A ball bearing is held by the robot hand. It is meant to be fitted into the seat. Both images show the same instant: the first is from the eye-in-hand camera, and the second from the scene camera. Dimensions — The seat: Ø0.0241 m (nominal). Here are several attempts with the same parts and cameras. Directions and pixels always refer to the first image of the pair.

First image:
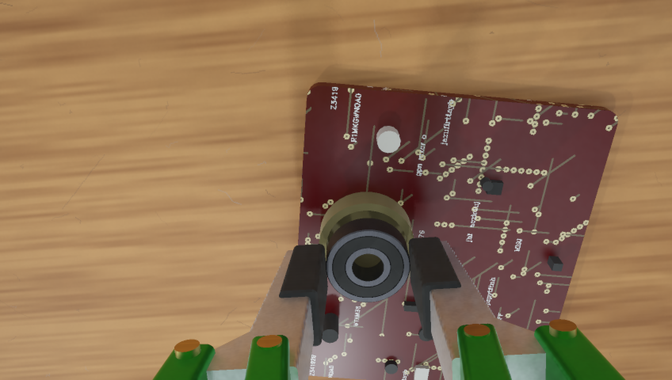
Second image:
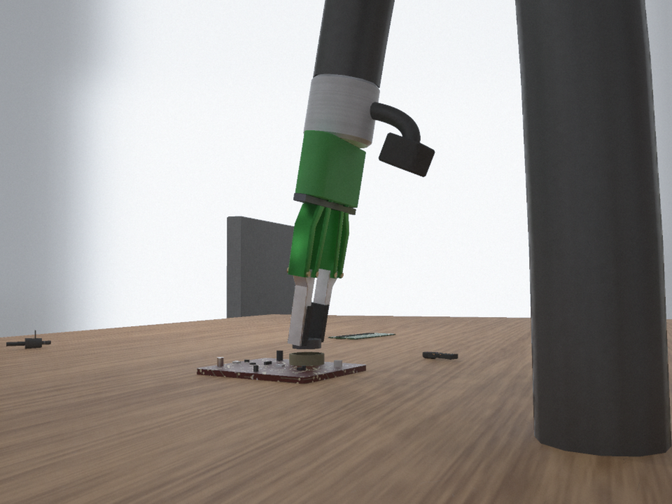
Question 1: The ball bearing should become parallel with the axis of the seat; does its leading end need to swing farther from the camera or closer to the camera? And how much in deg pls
0 degrees
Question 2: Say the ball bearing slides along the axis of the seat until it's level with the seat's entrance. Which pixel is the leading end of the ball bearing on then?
(366, 246)
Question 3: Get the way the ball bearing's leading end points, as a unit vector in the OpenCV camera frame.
[0.01, -0.40, 0.92]

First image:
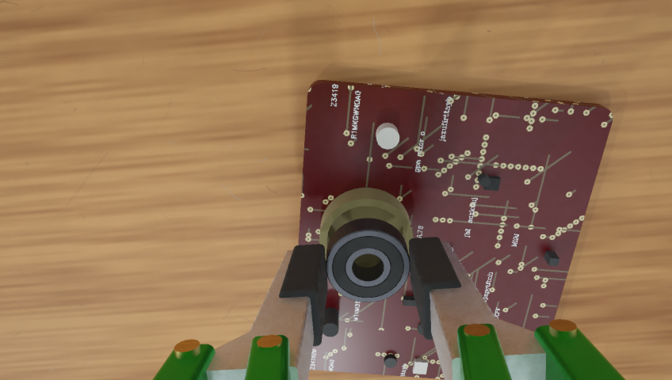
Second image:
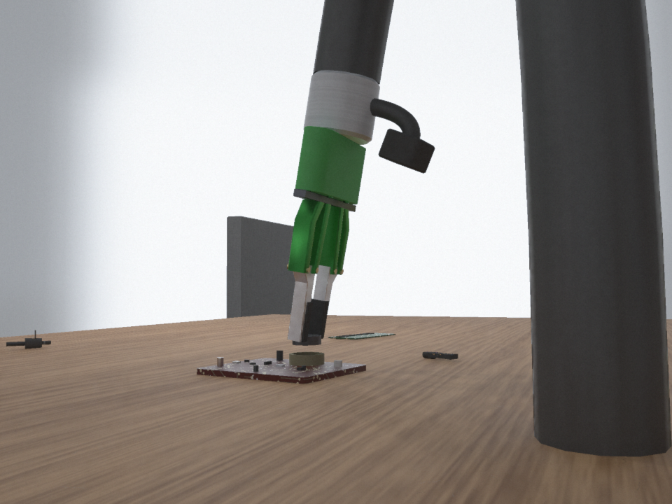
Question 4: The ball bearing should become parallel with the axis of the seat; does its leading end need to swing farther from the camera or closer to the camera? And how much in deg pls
0 degrees
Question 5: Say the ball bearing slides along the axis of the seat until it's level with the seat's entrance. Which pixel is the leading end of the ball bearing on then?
(366, 241)
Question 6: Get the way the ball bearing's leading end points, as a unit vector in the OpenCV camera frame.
[0.00, -0.40, 0.92]

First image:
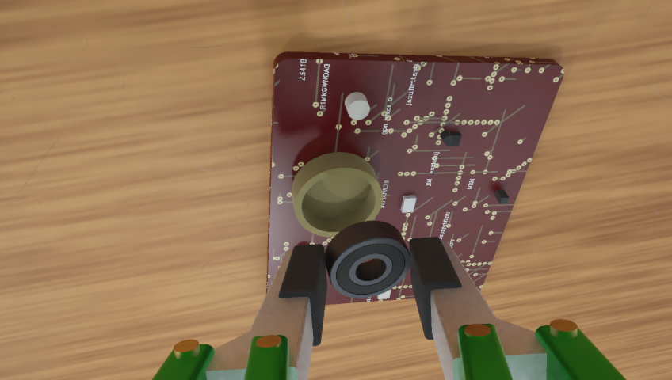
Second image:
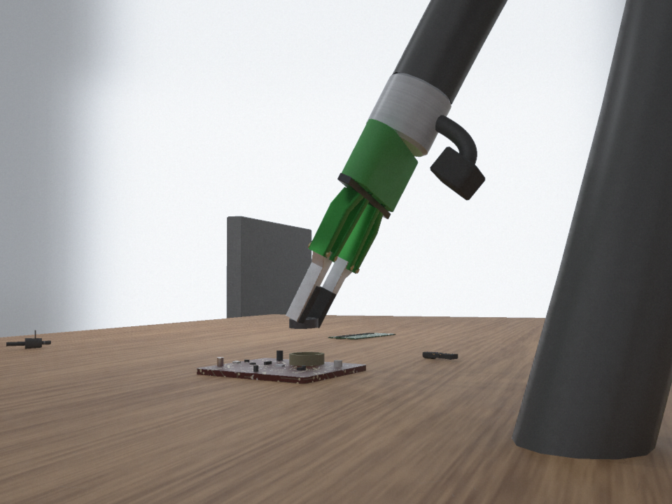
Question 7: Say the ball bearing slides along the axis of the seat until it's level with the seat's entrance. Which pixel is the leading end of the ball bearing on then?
(350, 204)
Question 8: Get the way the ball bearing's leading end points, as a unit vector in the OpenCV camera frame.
[-0.22, -0.61, 0.76]

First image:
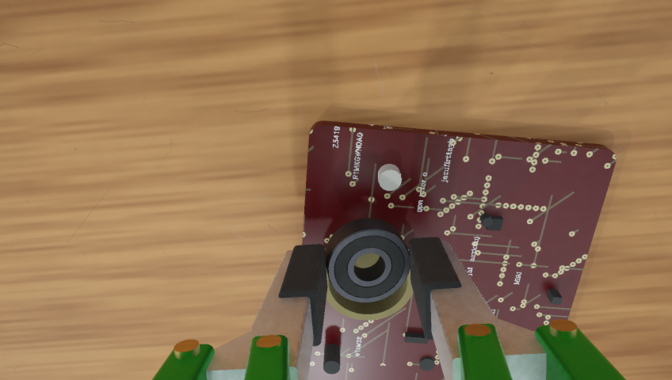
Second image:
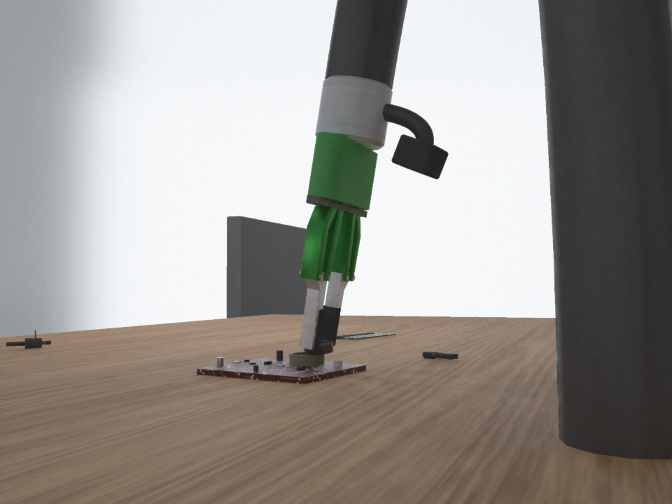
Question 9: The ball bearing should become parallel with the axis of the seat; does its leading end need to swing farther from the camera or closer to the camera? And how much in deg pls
0 degrees
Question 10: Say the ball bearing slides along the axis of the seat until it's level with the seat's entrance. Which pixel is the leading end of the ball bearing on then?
(364, 251)
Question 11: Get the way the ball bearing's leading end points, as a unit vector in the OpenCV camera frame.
[-0.14, -0.38, 0.91]

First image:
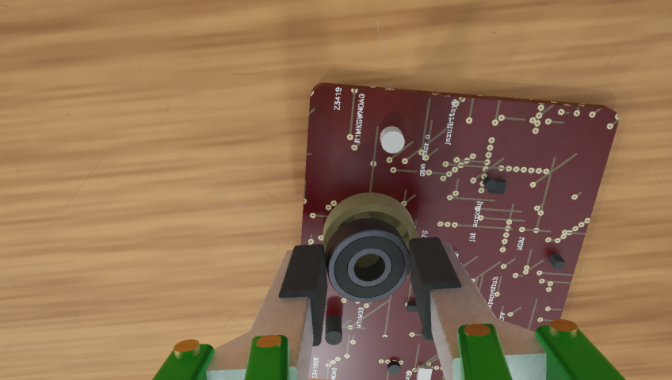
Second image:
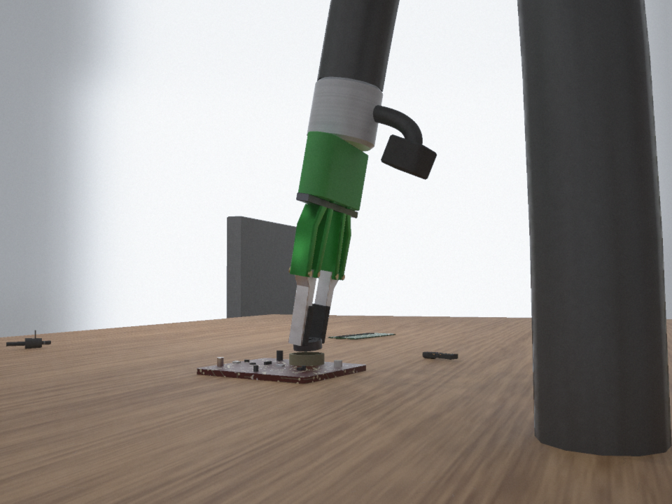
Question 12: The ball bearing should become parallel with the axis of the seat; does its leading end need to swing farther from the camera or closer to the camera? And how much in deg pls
farther, 1 degree
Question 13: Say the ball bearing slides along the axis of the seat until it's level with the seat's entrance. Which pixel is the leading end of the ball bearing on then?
(364, 247)
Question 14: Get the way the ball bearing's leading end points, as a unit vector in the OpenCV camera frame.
[-0.14, -0.40, 0.90]
